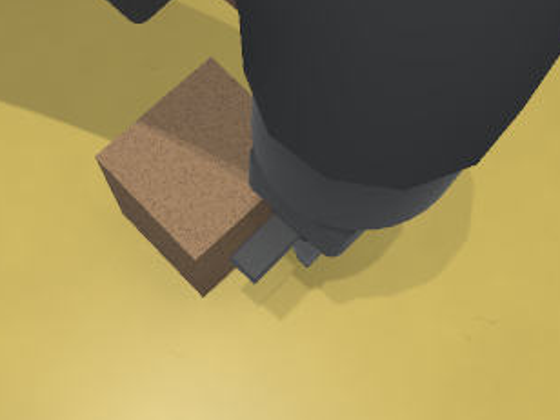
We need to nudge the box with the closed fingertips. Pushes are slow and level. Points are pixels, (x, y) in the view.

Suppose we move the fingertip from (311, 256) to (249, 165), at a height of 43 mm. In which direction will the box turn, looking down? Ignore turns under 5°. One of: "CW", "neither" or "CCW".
CCW
